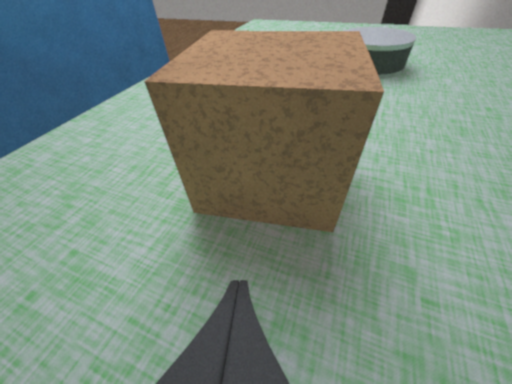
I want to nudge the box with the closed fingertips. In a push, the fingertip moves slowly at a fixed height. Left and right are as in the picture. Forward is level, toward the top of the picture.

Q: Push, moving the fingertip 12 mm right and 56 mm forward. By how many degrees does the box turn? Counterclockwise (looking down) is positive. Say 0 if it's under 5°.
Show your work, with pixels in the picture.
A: The push goes from [239, 283] to [264, 188].
In the picture, it goes mostly up.
The center of mass is at [270, 128]. Projected to the push's height, it's at [270, 162].
The push's line passes through the center of mass.
Pushing up, through the center of mass, slides it with almost no turn.
Answer: 0
